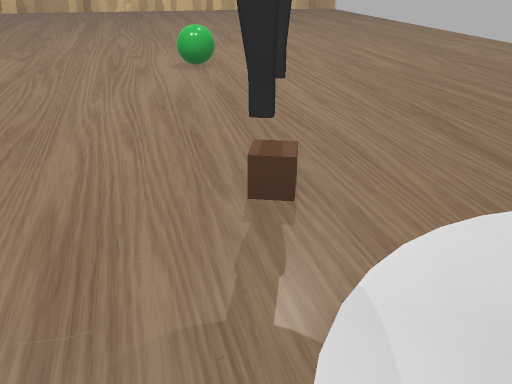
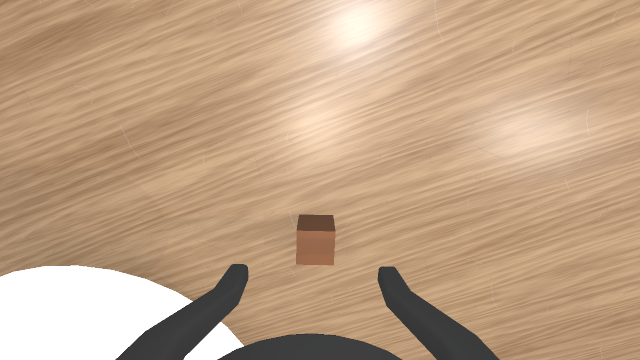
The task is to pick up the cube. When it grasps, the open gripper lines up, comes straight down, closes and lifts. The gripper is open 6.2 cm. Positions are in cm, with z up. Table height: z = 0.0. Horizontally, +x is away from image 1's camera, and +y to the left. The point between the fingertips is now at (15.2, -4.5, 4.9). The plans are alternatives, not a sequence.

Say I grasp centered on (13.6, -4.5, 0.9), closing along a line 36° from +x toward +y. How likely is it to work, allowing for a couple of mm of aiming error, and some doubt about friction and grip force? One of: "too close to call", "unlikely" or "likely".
unlikely

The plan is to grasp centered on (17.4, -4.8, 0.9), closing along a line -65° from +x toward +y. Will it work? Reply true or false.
false

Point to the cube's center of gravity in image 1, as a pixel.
(273, 169)

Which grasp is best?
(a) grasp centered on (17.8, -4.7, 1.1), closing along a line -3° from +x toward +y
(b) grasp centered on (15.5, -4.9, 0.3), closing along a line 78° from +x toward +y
(b)

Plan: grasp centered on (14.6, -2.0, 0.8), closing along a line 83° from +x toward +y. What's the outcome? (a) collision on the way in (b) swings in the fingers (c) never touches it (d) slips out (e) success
a

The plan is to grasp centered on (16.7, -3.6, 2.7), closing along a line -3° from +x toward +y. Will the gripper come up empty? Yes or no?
Yes

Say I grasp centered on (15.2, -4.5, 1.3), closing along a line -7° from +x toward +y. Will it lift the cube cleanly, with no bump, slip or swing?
Yes

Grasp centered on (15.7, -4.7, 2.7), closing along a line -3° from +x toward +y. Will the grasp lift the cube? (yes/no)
no
